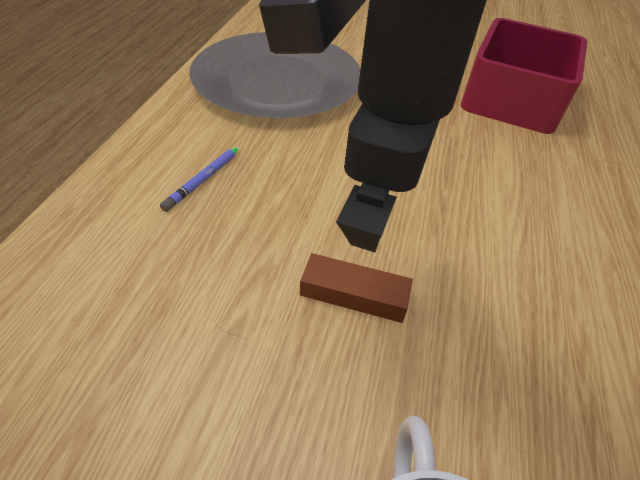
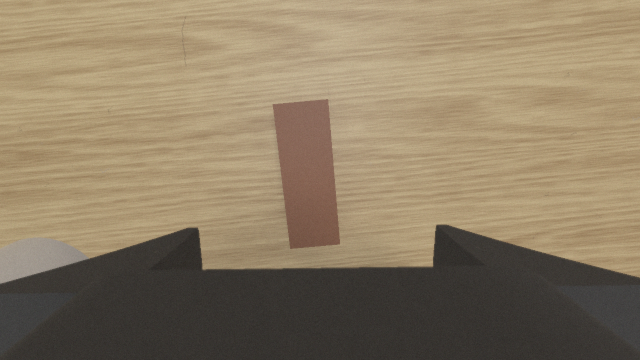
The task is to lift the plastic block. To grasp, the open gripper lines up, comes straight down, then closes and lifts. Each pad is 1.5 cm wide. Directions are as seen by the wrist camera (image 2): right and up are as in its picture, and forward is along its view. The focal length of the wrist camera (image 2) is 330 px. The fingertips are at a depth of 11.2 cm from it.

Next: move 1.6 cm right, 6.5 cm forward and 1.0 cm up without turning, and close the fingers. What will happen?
The fingers miss it, and close on air.
